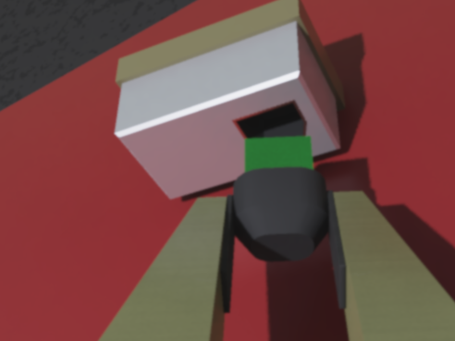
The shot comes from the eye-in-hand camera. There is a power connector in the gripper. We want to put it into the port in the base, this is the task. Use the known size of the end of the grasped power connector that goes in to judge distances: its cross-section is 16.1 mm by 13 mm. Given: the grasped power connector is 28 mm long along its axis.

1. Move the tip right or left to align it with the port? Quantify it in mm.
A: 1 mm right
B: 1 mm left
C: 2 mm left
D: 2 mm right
B
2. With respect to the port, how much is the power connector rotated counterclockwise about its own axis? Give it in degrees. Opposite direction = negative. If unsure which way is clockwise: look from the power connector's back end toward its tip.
-21
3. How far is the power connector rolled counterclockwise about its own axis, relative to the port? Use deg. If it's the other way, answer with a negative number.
-21
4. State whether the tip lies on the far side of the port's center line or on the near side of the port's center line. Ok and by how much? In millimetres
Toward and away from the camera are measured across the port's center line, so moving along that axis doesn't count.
Near side, 6 mm
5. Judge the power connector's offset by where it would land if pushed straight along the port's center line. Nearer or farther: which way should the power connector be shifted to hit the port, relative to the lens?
Farther
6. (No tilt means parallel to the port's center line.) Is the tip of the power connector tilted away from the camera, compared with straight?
No
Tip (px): (278, 154)
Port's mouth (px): (273, 128)
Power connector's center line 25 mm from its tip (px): (281, 236)
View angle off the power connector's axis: 49°
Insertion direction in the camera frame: [-0.01, -0.77, 0.63]
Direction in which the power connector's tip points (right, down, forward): [-0.02, -0.79, 0.61]
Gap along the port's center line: 15 mm
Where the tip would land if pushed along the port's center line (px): (276, 110)
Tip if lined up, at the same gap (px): (275, 171)
